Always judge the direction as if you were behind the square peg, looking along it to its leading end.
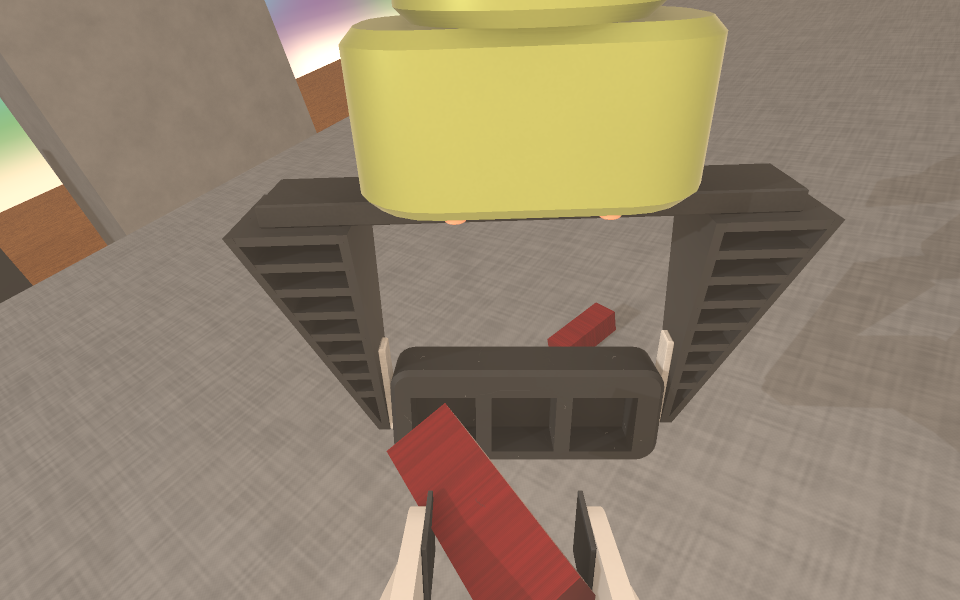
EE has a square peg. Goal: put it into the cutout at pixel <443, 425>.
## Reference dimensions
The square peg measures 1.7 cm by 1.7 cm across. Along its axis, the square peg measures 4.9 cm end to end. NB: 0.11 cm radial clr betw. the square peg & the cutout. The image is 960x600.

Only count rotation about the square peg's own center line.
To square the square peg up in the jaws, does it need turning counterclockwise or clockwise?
clockwise
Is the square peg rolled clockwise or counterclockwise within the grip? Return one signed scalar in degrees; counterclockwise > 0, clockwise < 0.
26
